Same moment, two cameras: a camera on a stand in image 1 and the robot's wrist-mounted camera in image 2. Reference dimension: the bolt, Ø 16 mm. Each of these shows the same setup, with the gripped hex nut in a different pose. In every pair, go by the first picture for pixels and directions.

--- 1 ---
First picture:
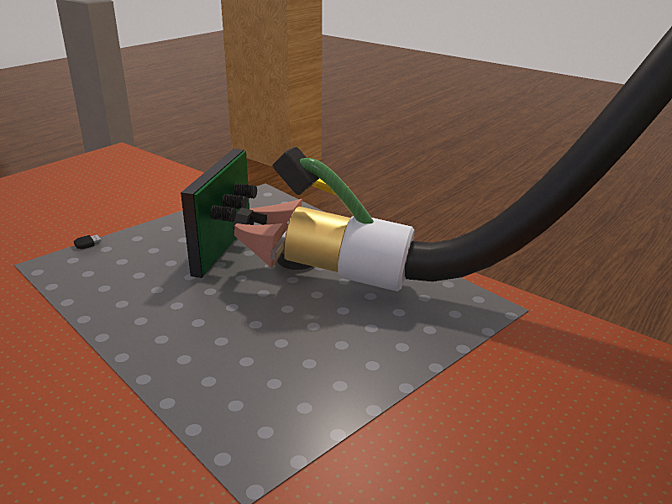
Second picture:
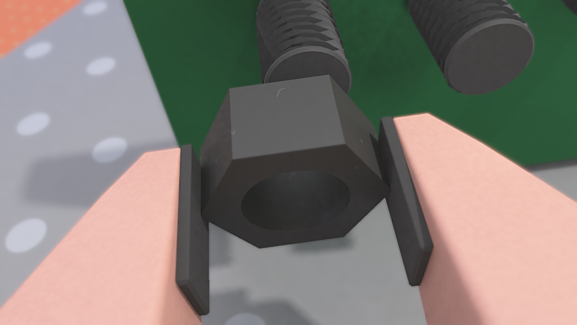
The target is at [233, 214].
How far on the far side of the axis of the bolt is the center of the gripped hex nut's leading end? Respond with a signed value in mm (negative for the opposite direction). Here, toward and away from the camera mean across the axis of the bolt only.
-2.5

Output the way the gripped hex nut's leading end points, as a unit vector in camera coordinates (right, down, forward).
[-0.96, -0.22, 0.17]

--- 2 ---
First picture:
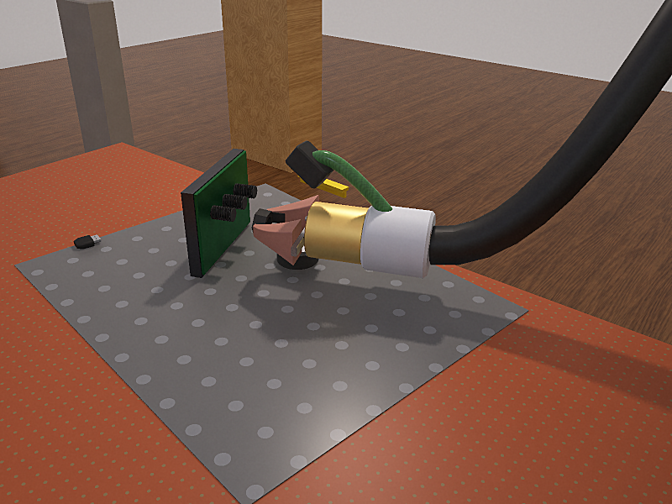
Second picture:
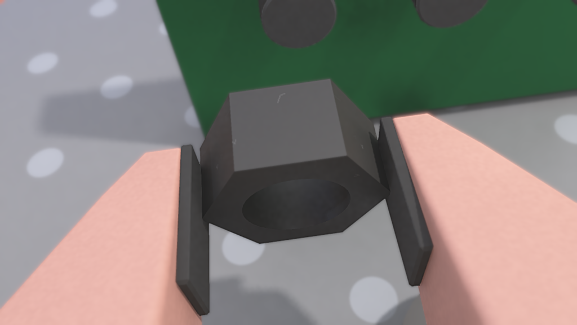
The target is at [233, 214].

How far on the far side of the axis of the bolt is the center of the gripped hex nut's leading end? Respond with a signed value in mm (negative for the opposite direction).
-4.4

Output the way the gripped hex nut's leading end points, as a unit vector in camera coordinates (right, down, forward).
[-0.96, -0.22, 0.16]

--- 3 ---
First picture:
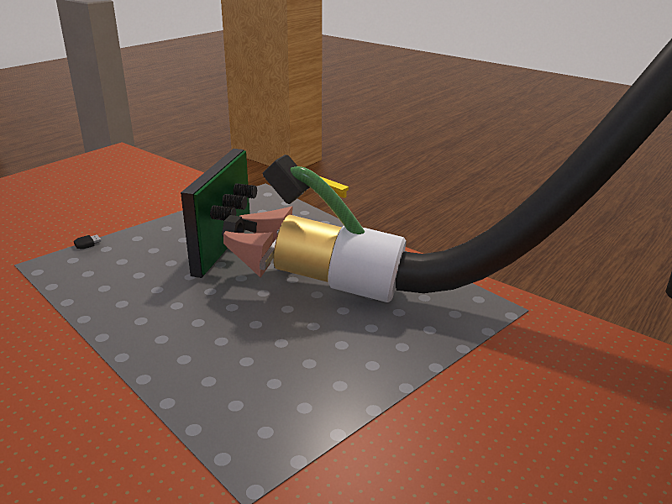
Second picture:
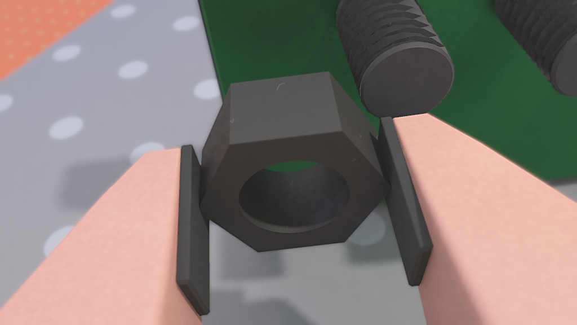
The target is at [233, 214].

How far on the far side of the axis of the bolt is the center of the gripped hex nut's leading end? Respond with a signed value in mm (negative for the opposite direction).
-14.6

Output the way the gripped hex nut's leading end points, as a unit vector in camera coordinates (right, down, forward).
[-0.96, -0.15, 0.24]

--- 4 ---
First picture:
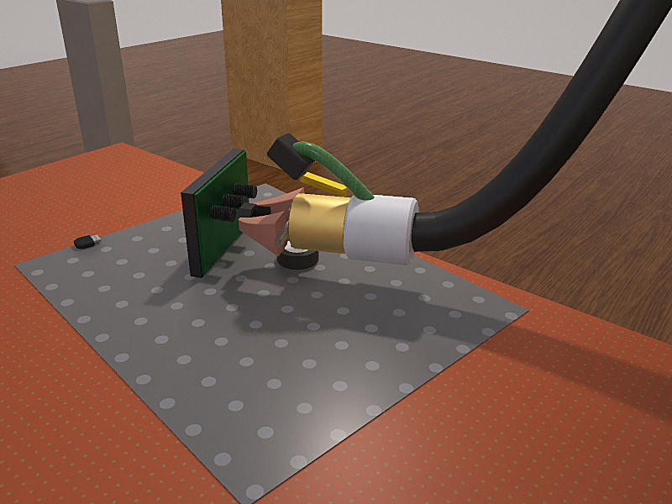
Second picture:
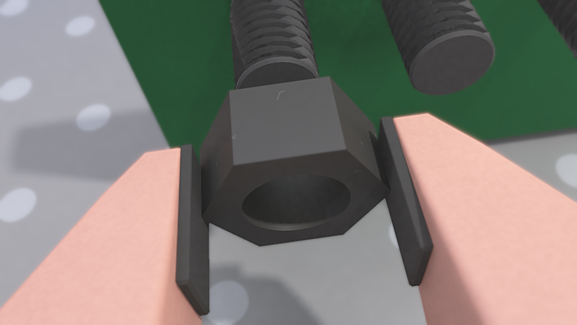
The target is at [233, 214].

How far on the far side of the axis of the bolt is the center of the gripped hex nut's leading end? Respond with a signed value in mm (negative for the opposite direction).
0.2

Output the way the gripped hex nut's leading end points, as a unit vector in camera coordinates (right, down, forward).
[-0.97, -0.14, 0.21]

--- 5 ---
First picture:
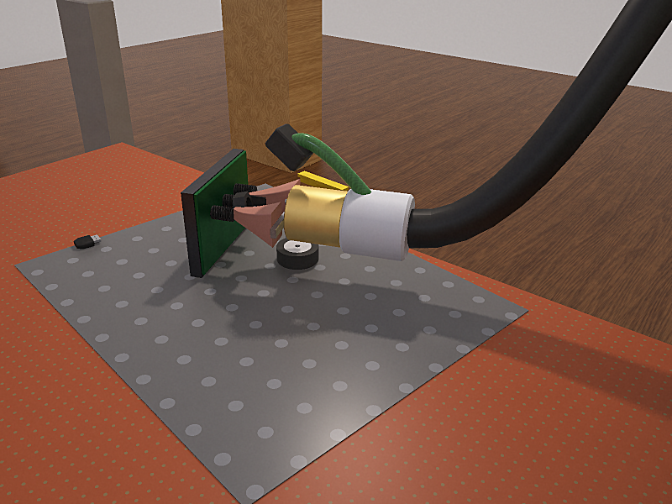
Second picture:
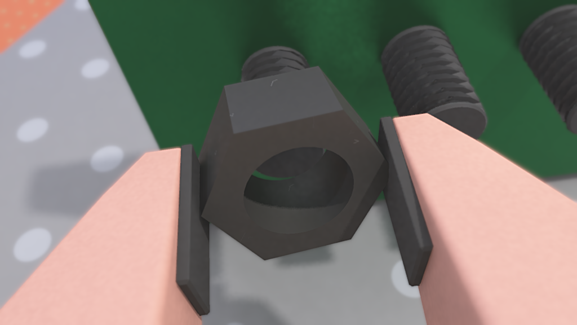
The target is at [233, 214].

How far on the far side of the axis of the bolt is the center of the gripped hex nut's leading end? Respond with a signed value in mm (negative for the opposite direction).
-5.2

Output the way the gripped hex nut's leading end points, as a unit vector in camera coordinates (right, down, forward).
[-0.97, 0.13, 0.22]

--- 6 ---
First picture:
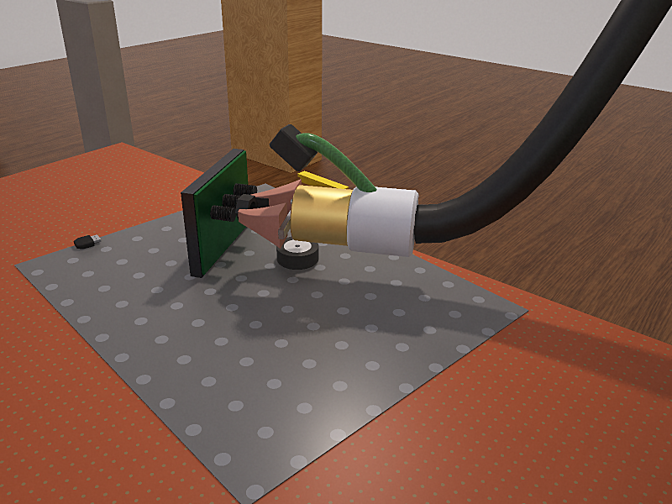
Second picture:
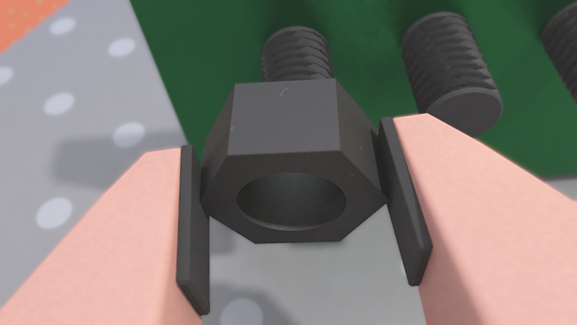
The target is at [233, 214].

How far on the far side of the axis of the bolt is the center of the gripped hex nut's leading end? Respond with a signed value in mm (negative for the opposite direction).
-6.4

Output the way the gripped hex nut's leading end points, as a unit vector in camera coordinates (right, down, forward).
[-0.95, -0.17, 0.26]
